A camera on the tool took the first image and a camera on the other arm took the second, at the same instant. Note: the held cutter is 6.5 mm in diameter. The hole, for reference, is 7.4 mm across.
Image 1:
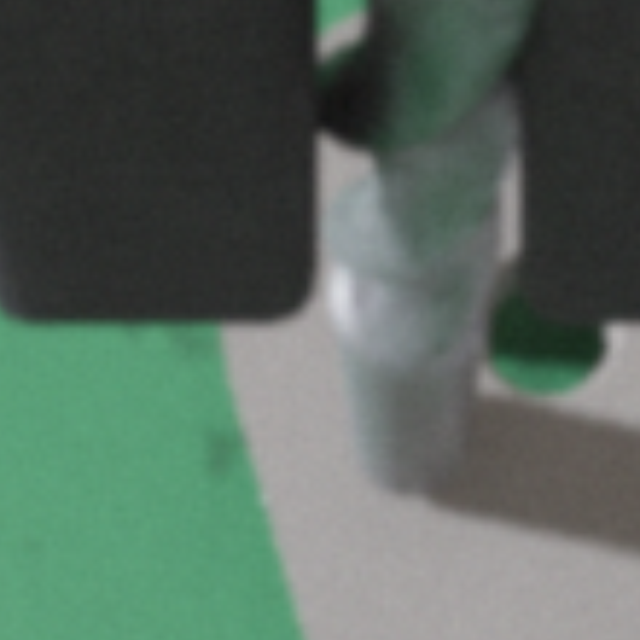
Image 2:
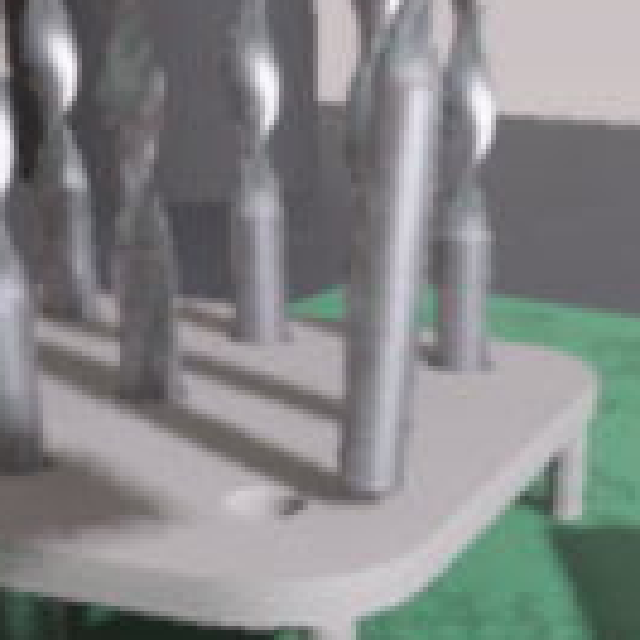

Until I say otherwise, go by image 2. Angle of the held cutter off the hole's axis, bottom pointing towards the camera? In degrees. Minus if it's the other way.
7
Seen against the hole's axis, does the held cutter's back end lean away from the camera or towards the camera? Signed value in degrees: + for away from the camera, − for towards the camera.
7
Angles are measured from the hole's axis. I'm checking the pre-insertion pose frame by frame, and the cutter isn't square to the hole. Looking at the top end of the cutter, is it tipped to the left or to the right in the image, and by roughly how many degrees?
To the right, about 6°
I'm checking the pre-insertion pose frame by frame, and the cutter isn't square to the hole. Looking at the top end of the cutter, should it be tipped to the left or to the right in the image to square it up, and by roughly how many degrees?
To the left, about 6°
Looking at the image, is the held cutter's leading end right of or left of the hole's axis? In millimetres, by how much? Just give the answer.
9.9 mm right
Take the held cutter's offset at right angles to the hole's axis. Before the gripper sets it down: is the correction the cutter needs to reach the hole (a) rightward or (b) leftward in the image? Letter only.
b
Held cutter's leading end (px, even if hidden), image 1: (409, 433)
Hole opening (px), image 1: (548, 322)
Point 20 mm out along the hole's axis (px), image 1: (571, 158)
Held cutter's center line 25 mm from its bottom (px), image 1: (411, 345)
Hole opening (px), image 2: (264, 503)
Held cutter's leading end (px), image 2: (369, 488)
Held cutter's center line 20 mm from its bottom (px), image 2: (389, 274)
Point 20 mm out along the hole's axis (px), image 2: (256, 291)
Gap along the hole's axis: 1.6 mm
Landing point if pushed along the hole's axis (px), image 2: (369, 504)
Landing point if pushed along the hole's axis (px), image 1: (409, 443)
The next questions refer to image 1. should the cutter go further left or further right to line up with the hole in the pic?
further right
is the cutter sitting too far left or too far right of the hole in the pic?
too far left
